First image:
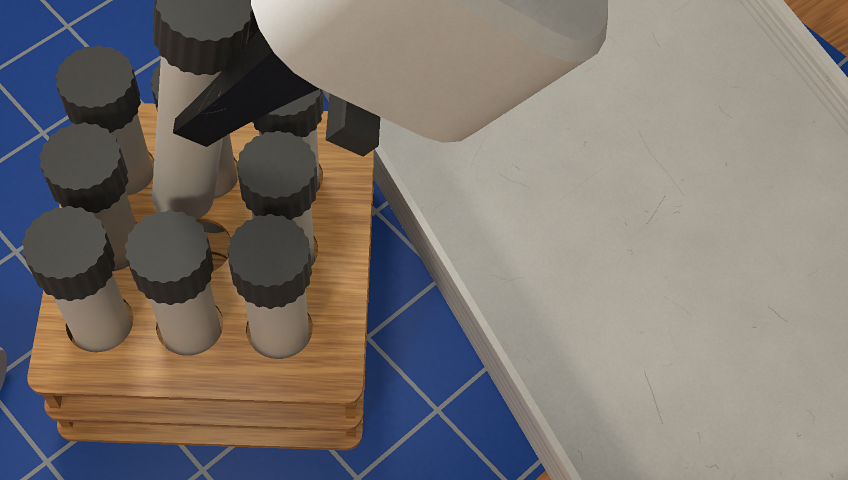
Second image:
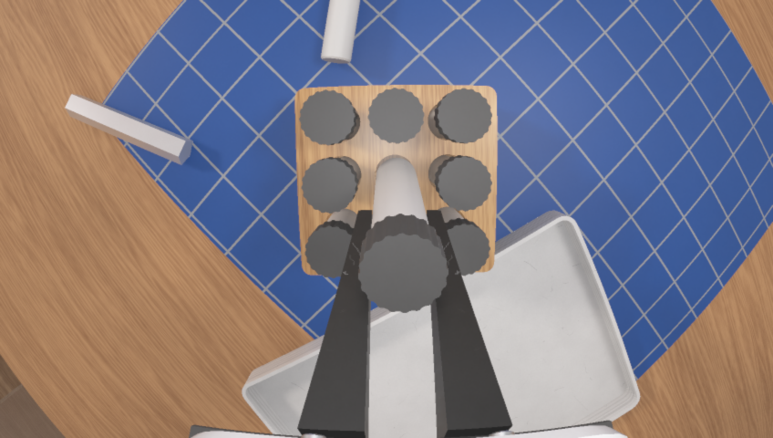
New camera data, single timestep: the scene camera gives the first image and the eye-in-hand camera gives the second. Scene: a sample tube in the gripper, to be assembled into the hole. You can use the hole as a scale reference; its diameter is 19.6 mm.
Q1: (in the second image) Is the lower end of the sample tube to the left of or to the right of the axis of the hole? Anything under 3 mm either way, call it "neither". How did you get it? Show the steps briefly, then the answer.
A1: Leading end at (396, 176), hole at (394, 174)
Gap along the axis ≈ 29.1 mm
Pushed straight in, it lands at (395, 171)
Its miss has a component of 0.2 px right
Scale that way ≈ 2.02 px/mm
Offset = 0.2 / 2.02 = 0.1 mm
=> neither
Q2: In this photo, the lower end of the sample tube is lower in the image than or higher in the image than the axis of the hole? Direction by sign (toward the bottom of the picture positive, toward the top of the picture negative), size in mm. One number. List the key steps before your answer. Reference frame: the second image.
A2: Leading end at (396, 176), hole at (394, 174)
Gap along the axis ≈ 29.1 mm
Pushed straight in, it lands at (395, 171)
Its miss has a component of 2.8 px toward the top of the picture
Scale that way ≈ 2.01 px/mm
Offset = 2.8 / 2.01 = 1.4 mm
=> -1.4
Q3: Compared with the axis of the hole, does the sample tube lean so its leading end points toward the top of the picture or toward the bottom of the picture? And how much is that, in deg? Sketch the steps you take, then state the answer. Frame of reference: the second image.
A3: Leading end at (396, 176)
50 mm back along its center line: (399, 217)
If it were straight, that would be at (399, 190)
The difference has a component of 27.7 px toward the bottom of the picture
At about 3.13 px/mm, that's 27.7 / 3.13 = 8.8 mm
Its tail end leans asin(8.8 / 50) = 10° that way, so its leading end points toward the top of the picture
=> 10 degrees up
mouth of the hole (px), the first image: (199, 246)
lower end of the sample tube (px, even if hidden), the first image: (182, 197)
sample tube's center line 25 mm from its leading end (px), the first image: (187, 151)
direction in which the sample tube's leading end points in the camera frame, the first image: [-0.22, 0.46, 0.86]
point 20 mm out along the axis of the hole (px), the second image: (395, 177)
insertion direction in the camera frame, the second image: [0.00, -0.18, 0.98]
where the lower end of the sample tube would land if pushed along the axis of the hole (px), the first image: (194, 245)
